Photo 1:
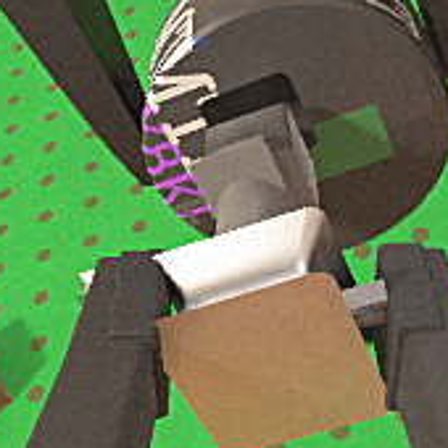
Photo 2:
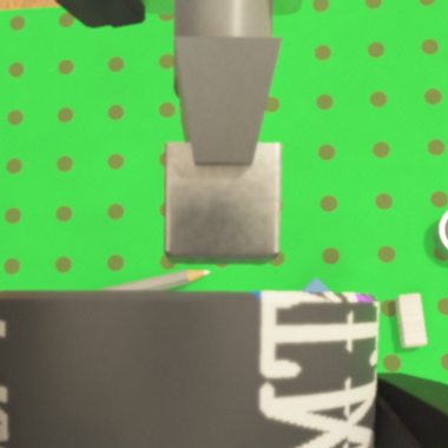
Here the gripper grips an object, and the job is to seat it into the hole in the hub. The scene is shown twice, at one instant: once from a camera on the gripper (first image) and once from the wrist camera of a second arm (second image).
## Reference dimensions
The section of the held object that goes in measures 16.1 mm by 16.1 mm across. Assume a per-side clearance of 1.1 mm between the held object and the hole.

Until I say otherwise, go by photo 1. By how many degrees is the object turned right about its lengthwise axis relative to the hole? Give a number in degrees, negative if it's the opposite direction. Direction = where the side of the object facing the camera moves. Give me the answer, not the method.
1
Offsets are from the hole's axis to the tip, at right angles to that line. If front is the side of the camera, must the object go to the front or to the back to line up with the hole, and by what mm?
To the front, 2 mm.
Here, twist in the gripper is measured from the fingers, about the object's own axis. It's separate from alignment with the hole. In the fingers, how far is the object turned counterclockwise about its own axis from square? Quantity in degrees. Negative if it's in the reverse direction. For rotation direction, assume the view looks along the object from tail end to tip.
21
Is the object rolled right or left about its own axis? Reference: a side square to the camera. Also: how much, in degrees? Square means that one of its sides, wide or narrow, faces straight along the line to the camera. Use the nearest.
Left, 19 degrees
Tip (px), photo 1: (260, 147)
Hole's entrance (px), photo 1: (259, 124)
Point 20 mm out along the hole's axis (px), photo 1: (262, 186)
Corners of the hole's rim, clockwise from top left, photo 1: (195, 103), (285, 69), (320, 144), (234, 175)
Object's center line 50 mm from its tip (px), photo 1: (271, 344)
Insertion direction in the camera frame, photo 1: [-0.03, -0.59, 0.81]
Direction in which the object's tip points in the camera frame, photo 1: [-0.03, -0.59, 0.80]
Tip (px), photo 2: (219, 261)
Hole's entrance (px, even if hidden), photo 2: (215, 293)
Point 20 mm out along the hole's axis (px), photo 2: (217, 153)
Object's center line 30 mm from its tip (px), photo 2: (222, 52)
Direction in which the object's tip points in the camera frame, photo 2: [-0.01, 0.99, 0.10]
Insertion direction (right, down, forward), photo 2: [-0.01, 0.99, 0.11]
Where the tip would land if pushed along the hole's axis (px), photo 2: (218, 293)
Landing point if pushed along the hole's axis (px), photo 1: (259, 133)
